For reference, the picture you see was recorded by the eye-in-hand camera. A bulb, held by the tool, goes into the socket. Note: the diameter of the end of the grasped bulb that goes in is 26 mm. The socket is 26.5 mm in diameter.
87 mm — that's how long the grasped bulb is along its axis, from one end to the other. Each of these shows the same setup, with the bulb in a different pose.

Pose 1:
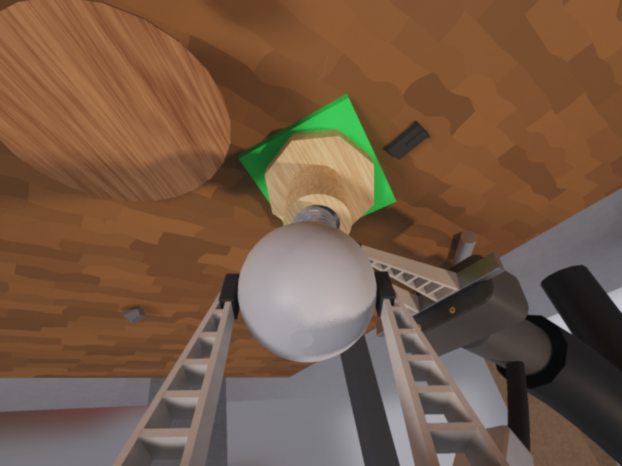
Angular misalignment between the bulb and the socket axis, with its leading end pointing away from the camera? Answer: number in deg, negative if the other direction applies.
+7
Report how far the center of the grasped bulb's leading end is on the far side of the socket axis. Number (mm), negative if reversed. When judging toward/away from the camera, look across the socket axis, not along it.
-2.1
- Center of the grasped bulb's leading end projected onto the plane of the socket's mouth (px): [314, 221]
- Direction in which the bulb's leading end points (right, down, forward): [0.06, -0.46, 0.89]

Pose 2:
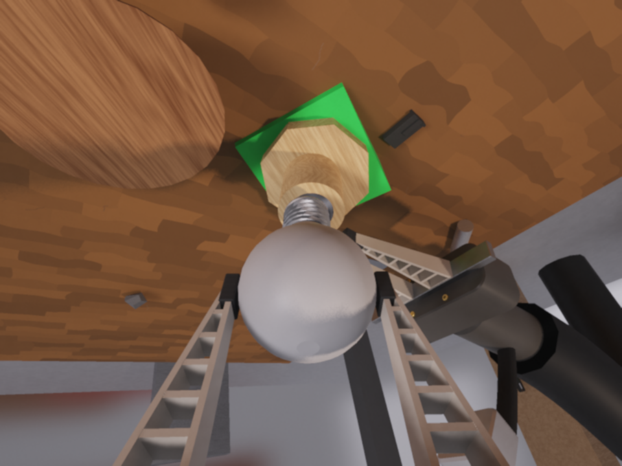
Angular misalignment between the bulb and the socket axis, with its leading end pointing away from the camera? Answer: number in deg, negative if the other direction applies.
+1
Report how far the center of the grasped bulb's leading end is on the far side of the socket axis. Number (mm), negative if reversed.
-5.6
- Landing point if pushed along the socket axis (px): [306, 204]
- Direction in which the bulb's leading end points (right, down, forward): [-0.02, -0.57, 0.82]

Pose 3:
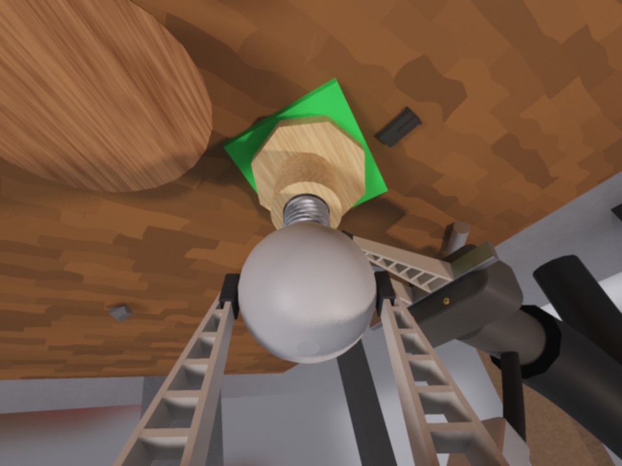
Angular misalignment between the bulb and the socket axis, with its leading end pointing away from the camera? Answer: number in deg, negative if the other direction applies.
0
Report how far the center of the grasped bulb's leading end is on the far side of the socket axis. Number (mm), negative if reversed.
0.0
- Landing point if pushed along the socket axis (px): [306, 214]
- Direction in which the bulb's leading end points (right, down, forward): [-0.02, -0.57, 0.82]

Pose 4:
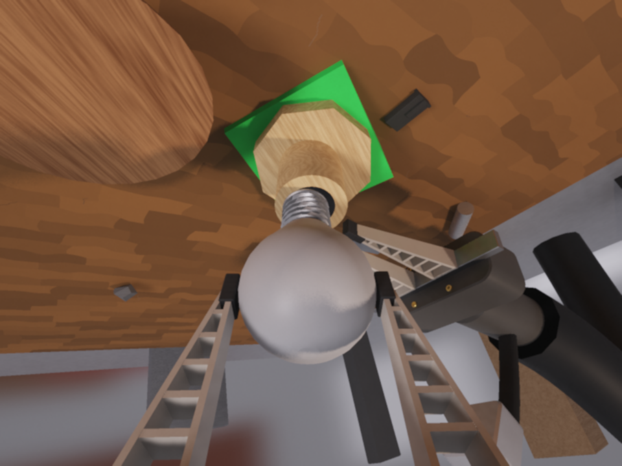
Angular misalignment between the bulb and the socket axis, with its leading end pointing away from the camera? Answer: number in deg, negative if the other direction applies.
0
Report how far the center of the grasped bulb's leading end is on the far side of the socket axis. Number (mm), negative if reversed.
-0.1
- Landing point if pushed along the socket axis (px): [305, 206]
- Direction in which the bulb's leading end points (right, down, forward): [-0.02, -0.65, 0.76]

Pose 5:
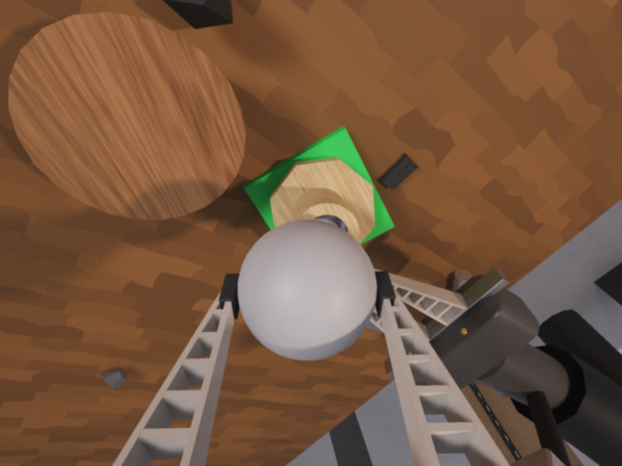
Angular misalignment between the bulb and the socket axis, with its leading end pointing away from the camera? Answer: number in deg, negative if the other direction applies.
+4
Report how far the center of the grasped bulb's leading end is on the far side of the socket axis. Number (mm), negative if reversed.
-1.9
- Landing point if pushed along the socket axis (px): [320, 234]
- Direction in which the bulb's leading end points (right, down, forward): [0.12, -0.33, 0.94]
